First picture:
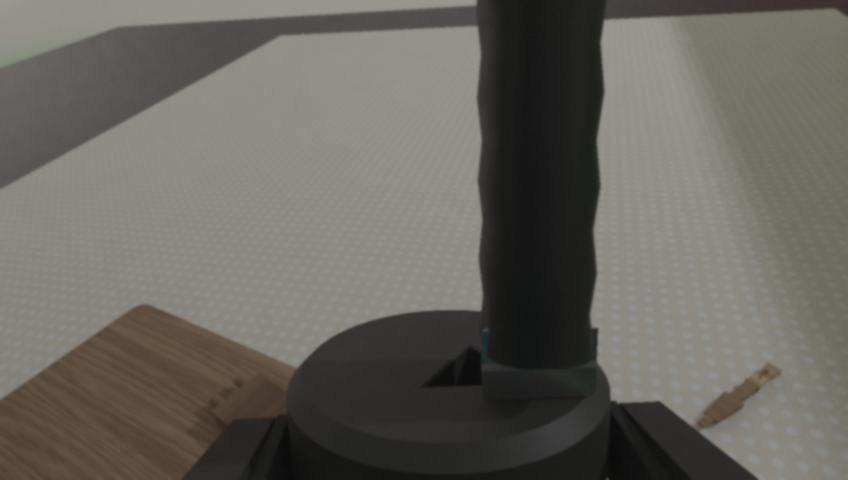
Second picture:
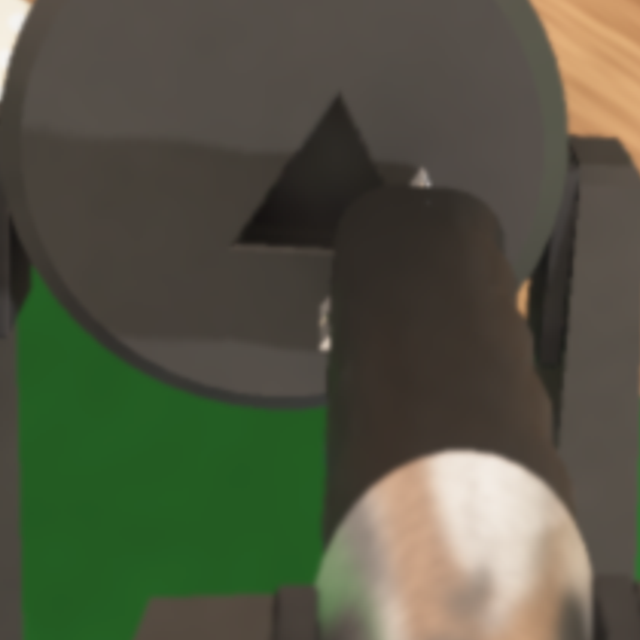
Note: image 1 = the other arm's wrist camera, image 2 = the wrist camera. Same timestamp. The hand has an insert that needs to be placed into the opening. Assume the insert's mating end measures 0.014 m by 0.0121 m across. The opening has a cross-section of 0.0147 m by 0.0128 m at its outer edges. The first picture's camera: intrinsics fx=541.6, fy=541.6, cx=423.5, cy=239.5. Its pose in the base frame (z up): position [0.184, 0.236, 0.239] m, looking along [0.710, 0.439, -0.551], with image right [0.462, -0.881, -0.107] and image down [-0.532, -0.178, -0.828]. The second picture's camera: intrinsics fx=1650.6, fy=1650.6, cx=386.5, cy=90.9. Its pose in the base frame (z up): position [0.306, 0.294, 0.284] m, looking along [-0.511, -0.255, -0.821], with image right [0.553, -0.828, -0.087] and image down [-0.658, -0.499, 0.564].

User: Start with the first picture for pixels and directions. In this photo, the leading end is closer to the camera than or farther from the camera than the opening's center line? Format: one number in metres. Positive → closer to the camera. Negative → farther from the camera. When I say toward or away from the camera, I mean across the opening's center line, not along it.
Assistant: +0.004
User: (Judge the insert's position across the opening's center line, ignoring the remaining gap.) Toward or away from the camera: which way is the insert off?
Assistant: Toward the camera
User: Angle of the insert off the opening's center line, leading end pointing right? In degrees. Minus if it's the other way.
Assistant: 0
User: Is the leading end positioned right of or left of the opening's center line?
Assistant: right
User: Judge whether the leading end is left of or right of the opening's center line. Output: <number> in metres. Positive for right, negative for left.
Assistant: +0.008
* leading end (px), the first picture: (532, 382)
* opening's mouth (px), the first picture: (475, 369)
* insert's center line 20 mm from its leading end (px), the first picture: (534, 233)
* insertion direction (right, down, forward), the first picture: [0.03, 0.97, 0.22]
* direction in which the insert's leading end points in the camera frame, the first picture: [0.03, 0.97, 0.22]
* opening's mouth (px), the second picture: (331, 200)
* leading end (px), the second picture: (412, 262)
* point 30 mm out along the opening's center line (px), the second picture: (326, 352)
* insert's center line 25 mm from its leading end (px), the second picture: (427, 396)
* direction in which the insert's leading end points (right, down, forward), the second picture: [-0.02, -0.25, 0.97]
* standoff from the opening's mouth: 0.000 m
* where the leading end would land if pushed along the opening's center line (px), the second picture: (412, 261)
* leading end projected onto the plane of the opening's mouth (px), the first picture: (532, 383)
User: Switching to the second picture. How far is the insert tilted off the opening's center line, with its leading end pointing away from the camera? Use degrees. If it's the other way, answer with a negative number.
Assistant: 0
